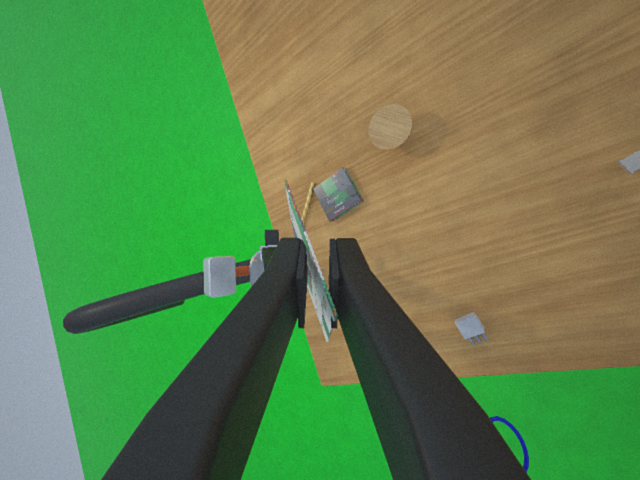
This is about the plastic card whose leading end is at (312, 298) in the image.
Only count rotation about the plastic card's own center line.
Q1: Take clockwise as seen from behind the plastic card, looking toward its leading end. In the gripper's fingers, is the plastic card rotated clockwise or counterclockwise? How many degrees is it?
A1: 20° counterclockwise
